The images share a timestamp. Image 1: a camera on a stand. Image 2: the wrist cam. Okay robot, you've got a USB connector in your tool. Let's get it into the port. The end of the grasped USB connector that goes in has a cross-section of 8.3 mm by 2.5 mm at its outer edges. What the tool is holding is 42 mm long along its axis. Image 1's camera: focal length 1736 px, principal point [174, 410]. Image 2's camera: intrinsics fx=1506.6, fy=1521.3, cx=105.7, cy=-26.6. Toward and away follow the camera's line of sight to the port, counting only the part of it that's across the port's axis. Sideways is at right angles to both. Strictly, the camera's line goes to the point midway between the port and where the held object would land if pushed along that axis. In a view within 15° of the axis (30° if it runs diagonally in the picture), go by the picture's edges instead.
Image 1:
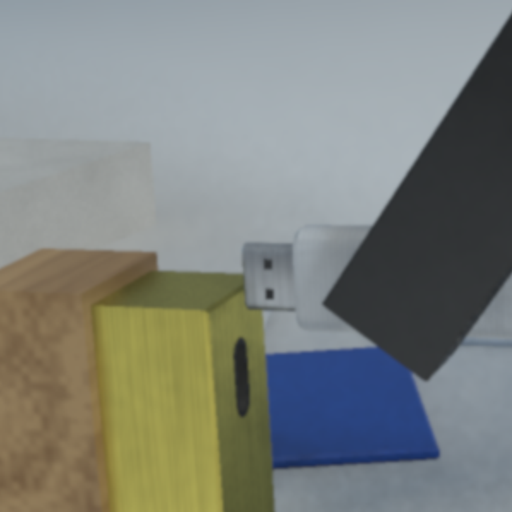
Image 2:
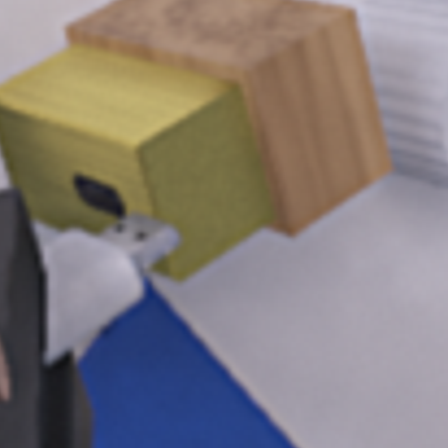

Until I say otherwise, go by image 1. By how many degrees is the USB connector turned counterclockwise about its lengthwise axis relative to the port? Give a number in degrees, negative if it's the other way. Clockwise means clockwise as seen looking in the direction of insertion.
0
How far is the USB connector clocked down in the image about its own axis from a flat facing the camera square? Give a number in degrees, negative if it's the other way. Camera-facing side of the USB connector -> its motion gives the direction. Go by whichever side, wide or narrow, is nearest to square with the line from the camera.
15
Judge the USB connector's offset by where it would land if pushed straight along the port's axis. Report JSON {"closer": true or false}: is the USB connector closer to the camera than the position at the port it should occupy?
{"closer": true}
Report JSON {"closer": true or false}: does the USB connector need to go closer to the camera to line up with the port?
{"closer": false}
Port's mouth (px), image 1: [241, 377]
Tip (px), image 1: [246, 276]
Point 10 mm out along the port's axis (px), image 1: [318, 382]
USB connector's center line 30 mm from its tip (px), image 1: [493, 283]
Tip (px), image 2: [157, 227]
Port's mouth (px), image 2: [99, 195]
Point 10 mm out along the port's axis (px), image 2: [29, 238]
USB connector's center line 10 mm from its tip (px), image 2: [84, 276]
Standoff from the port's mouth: 1.6 mm
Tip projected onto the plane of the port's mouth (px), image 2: [168, 219]
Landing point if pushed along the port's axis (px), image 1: [234, 275]
